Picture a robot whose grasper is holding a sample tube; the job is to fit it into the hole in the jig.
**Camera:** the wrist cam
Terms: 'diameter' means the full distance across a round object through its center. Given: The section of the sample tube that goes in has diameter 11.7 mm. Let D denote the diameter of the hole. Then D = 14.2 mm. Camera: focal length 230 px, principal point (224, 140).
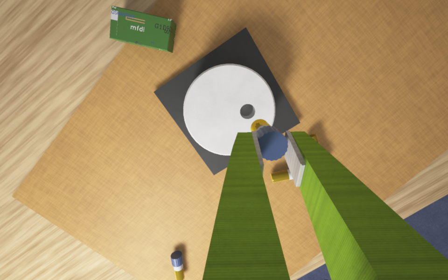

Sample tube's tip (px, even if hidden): (259, 127)
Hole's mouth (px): (247, 111)
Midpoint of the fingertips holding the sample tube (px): (269, 141)
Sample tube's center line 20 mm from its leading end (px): (265, 136)
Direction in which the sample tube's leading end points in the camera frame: [-0.01, -0.27, 0.96]

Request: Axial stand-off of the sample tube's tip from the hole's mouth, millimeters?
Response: Hard to tell from nearly end-on: roughly 64 to 87 mm. A look from the side would settle it.
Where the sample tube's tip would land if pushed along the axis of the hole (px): (247, 110)
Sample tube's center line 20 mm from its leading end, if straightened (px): (265, 136)

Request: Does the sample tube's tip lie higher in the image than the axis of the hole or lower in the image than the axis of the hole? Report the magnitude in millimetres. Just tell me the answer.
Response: 0.9 mm higher

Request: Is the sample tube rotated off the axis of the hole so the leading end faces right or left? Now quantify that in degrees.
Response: 0 degrees

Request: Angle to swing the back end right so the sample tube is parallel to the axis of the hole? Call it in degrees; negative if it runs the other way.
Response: 0
